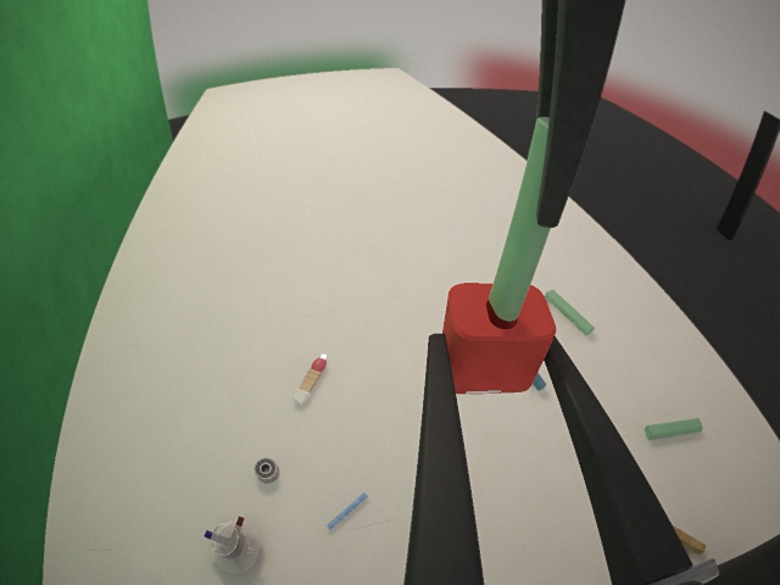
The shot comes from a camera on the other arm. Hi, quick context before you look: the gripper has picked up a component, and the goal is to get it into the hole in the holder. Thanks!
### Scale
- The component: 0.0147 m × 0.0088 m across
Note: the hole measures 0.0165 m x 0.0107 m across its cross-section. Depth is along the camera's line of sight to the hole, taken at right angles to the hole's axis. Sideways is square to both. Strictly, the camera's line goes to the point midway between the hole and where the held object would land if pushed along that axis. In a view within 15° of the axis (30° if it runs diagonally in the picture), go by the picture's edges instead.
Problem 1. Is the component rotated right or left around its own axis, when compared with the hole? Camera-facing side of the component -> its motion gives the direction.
right

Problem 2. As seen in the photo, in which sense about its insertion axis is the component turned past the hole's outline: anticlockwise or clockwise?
anticlockwise

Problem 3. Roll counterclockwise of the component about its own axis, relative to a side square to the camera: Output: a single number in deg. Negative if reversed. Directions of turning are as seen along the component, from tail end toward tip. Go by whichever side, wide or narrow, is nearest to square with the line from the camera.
35.7

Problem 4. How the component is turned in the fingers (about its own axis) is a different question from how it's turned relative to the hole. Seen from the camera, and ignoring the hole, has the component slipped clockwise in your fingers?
No

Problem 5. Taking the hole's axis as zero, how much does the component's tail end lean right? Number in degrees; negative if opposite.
2.6

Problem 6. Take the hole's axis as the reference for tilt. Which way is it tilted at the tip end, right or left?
left

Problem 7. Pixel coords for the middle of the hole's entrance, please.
(501, 312)

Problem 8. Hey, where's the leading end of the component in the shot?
(503, 307)

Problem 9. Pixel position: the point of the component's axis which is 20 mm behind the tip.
(518, 263)

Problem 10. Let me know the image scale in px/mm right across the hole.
2.7

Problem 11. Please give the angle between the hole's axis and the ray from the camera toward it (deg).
47.4°

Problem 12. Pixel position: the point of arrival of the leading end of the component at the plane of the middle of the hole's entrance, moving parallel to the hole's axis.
(501, 312)
